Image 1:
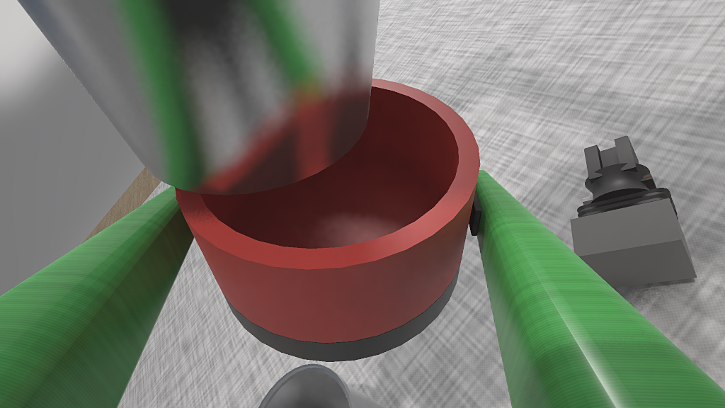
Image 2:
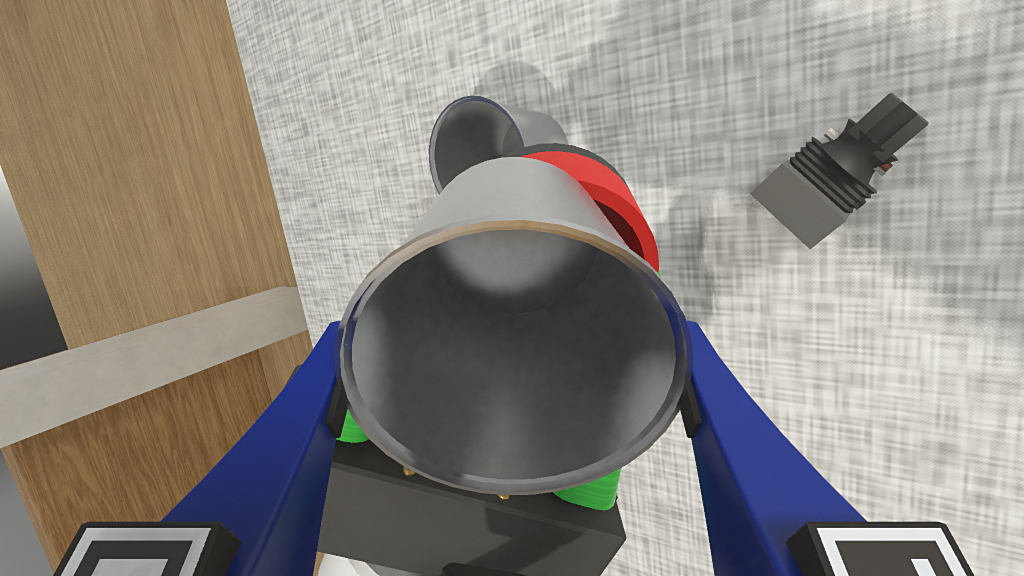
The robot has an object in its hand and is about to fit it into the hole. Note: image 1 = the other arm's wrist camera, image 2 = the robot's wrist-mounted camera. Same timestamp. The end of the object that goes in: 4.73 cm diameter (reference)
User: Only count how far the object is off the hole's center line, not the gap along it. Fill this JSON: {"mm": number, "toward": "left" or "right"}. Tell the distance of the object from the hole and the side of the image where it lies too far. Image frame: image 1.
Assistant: {"mm": 13, "toward": "left"}

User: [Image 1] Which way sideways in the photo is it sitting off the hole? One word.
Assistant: left

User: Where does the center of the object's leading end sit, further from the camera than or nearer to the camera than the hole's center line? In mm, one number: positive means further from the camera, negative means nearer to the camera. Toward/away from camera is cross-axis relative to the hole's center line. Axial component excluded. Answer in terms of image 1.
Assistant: 11
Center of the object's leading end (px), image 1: (256, 117)
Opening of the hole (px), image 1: (328, 148)
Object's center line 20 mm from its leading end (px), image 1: (230, 20)
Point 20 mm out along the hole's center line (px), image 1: (316, 52)
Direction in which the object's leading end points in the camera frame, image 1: [0.04, 0.71, 0.70]
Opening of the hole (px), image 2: (555, 277)
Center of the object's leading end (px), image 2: (514, 242)
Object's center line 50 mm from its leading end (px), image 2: (513, 361)
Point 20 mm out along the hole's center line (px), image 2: (560, 317)
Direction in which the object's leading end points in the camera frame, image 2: [0.00, -0.53, 0.85]
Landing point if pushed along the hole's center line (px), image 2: (514, 237)
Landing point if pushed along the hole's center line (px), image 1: (259, 128)

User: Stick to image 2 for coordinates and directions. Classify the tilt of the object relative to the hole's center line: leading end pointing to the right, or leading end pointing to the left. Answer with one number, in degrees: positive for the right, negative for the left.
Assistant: 0
